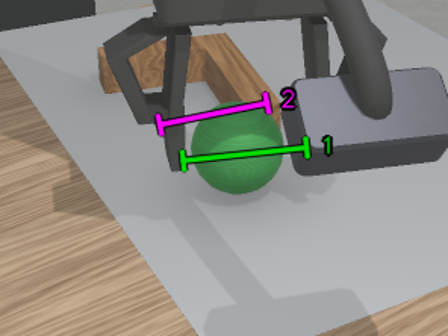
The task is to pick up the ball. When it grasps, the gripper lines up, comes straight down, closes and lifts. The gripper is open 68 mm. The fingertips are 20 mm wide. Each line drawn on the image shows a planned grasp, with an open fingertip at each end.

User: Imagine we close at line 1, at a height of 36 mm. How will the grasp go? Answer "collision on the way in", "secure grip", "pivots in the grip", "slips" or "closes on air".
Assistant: slips
